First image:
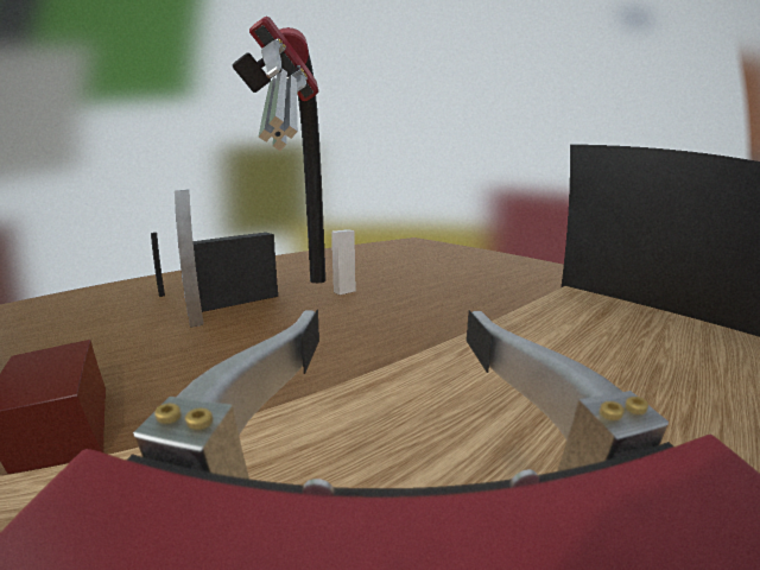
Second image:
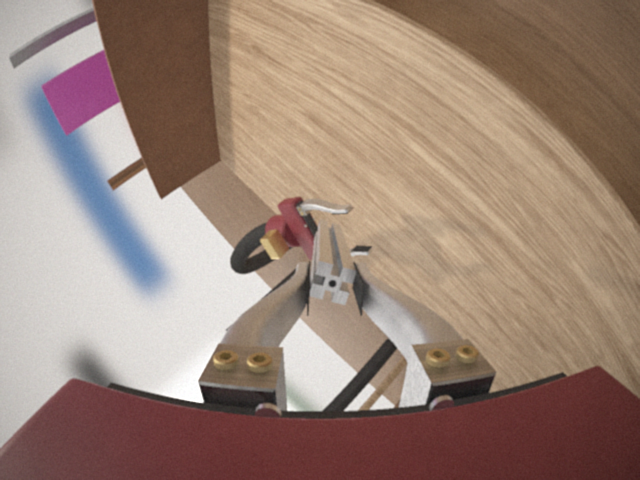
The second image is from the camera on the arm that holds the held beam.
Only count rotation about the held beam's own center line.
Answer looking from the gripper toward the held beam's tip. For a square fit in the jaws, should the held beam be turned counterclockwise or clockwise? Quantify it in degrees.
counterclockwise, 16°
